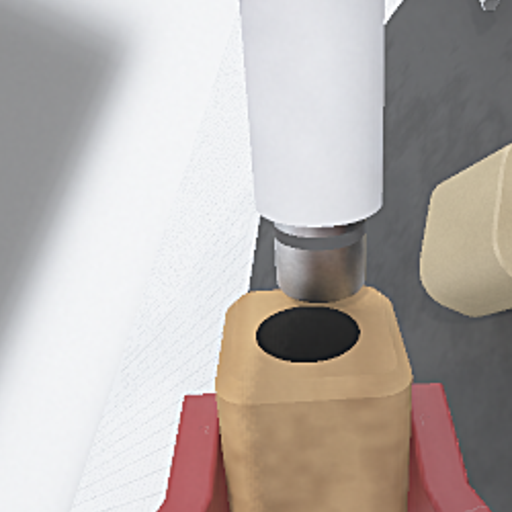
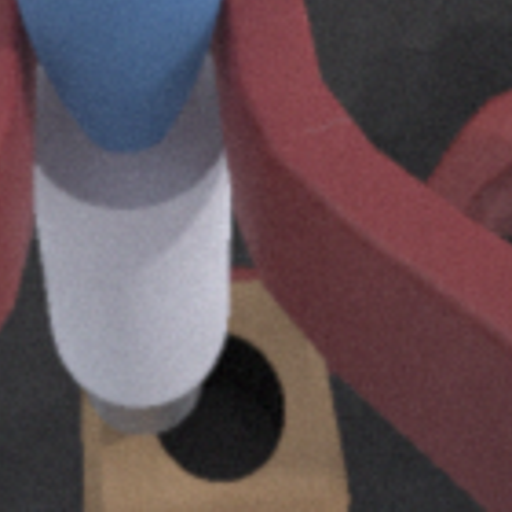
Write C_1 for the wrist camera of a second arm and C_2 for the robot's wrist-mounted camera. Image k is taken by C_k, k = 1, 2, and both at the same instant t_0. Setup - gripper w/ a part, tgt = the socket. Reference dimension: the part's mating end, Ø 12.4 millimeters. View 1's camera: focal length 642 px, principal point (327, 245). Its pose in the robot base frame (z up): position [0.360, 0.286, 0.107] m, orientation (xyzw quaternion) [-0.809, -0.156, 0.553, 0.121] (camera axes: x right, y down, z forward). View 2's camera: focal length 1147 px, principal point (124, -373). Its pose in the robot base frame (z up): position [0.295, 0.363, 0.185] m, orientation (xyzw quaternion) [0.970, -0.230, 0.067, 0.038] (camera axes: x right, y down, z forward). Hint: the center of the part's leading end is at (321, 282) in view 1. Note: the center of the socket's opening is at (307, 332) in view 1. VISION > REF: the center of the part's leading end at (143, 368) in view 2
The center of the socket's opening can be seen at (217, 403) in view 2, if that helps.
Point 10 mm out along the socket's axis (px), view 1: (304, 264)
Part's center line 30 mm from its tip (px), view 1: (314, 63)
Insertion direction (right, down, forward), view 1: [0.02, 0.91, 0.42]
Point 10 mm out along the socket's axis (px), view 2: (218, 355)
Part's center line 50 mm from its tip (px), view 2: (124, 59)
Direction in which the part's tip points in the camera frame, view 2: [0.04, 0.83, 0.55]
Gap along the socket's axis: 3.5 mm
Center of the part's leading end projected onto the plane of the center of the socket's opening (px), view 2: (144, 384)
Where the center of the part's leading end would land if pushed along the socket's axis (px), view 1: (321, 303)

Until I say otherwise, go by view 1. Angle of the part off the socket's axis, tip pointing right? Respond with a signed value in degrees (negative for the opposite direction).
0

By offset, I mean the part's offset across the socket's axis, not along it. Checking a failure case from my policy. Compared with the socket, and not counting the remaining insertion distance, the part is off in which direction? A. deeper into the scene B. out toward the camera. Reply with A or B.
A

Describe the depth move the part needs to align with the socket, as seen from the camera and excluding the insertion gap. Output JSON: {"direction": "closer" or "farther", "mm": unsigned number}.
{"direction": "closer", "mm": 7.4}
